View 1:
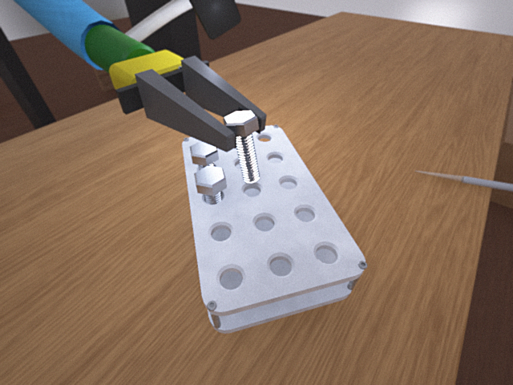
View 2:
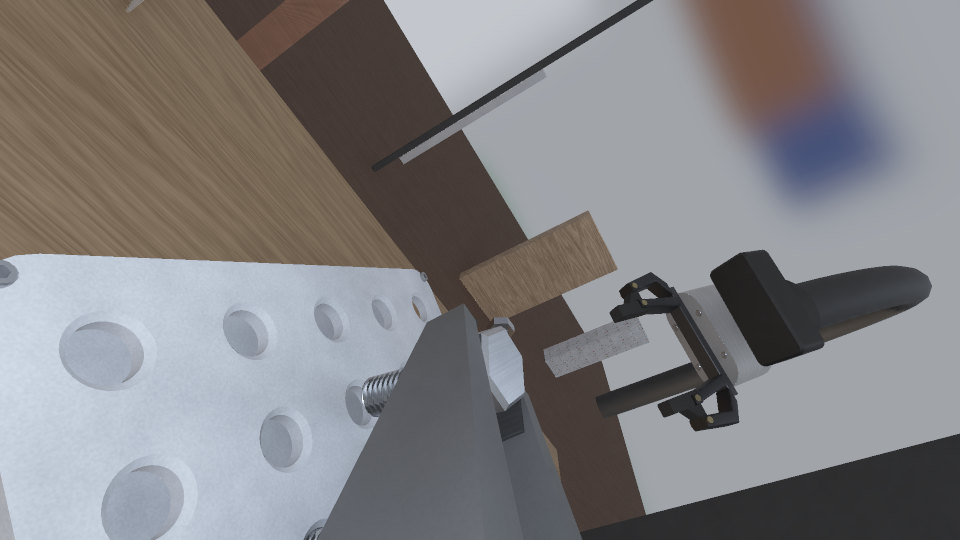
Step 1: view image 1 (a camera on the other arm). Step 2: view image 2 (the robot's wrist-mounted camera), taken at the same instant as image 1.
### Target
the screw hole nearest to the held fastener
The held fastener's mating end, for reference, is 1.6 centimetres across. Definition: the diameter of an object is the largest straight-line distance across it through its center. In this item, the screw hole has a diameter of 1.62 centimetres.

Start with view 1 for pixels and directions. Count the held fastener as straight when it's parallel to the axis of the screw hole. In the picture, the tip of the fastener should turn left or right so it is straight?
left
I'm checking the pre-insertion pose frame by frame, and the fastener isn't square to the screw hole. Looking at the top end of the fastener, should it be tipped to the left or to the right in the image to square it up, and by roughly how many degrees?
To the right, about 8.9°
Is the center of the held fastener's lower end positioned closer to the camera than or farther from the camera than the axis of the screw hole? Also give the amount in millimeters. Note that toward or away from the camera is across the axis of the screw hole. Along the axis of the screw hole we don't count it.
Farther, 3.7 mm
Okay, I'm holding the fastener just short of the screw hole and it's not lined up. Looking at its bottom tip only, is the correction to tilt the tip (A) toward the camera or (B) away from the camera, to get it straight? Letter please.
B
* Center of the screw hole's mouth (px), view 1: [252, 189]
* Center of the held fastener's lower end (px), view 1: [251, 179]
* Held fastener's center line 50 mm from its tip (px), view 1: [241, 128]
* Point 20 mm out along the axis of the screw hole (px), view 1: [252, 172]
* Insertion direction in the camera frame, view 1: [0.00, 0.71, 0.70]
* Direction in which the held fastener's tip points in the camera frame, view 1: [0.15, 0.79, 0.60]
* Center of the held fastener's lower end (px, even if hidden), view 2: [375, 396]
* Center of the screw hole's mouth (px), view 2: [363, 403]
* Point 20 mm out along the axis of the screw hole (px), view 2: [403, 386]
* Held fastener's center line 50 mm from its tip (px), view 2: [482, 371]
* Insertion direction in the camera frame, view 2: [-0.86, 0.42, 0.30]
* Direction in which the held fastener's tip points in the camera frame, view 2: [-0.83, 0.31, 0.46]
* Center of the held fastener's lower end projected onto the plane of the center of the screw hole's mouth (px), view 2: [357, 404]
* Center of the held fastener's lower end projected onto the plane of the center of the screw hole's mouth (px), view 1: [251, 186]
